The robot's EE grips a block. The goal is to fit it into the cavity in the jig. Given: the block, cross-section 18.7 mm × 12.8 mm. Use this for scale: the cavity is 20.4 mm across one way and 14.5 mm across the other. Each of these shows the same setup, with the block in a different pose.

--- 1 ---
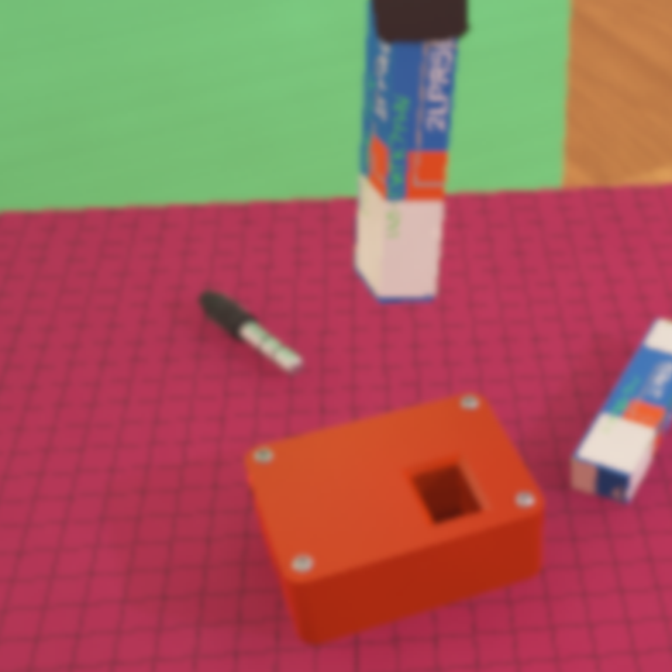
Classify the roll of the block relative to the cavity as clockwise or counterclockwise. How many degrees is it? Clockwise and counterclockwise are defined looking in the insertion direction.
0°
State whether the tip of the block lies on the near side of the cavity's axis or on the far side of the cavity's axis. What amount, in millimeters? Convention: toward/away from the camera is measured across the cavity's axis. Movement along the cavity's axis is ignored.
2.8 mm to the near side
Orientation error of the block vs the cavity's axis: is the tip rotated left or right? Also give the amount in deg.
8° left

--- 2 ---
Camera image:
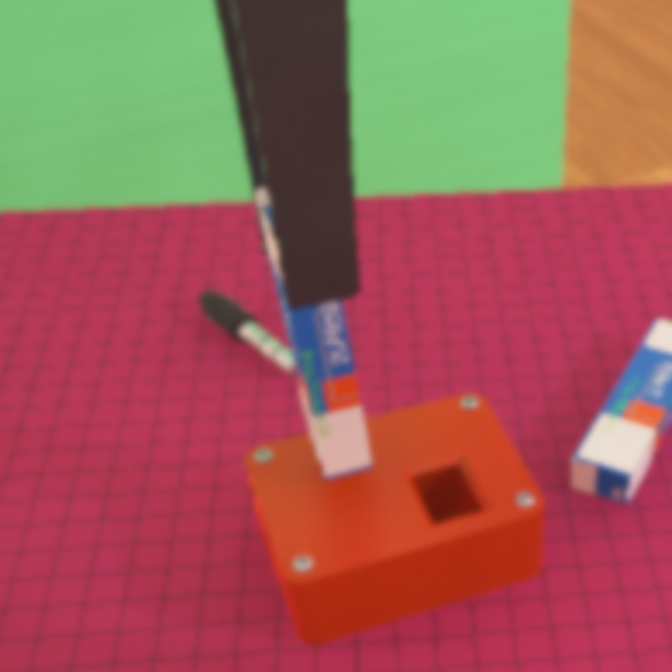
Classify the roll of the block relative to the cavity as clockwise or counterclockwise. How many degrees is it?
2° clockwise
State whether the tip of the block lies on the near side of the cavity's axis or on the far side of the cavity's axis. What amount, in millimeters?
14.0 mm to the far side
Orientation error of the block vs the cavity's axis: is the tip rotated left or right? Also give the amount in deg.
2° right
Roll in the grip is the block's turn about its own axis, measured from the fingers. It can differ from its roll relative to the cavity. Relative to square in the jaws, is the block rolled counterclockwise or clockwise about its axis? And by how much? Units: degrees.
2° clockwise

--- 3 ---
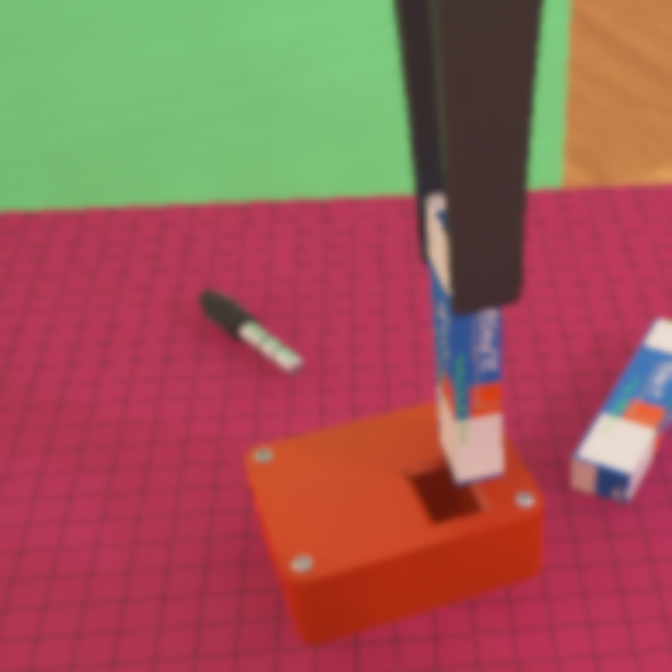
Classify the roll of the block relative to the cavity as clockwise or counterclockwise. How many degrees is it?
5° clockwise
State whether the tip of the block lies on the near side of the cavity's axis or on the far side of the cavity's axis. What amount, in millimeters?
10.7 mm to the far side
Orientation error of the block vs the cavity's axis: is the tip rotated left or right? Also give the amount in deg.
0°
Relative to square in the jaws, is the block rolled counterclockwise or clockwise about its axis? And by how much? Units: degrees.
5° clockwise

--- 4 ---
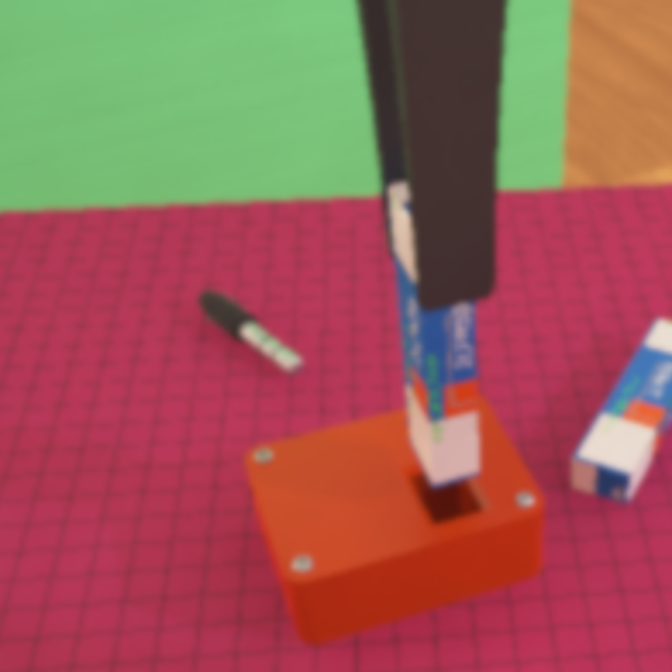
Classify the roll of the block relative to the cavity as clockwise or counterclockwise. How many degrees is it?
0°
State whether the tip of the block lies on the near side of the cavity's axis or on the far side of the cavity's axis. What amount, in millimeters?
0.0 mm
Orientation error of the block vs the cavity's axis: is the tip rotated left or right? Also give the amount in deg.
0°
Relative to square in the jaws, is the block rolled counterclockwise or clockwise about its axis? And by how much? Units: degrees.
0°

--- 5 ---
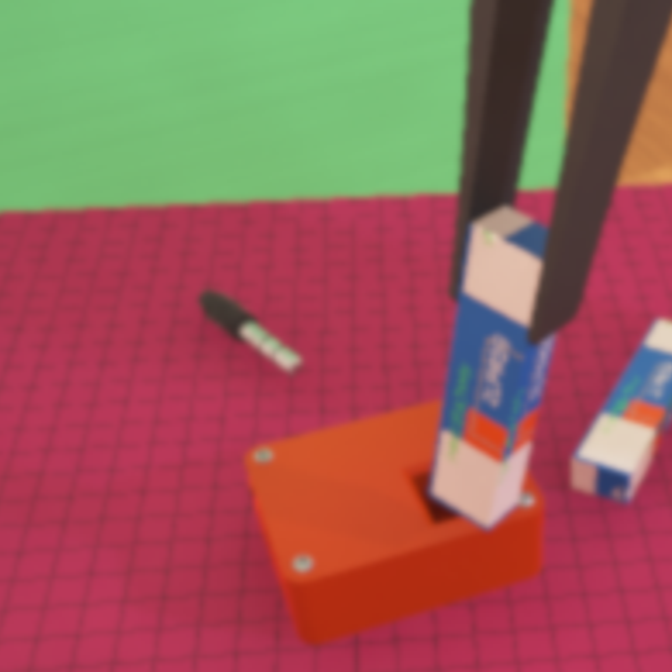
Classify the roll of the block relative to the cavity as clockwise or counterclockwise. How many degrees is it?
32° counterclockwise
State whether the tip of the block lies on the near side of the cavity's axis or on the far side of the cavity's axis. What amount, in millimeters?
17.9 mm to the near side
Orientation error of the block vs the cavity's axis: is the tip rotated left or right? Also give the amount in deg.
9° left
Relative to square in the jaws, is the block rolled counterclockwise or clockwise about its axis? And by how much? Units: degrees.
0°
